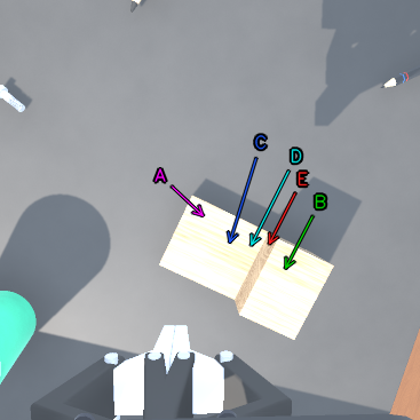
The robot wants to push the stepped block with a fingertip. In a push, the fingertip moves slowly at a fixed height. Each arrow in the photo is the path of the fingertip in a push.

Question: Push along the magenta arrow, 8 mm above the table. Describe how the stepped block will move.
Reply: It slides along with almost no turn.
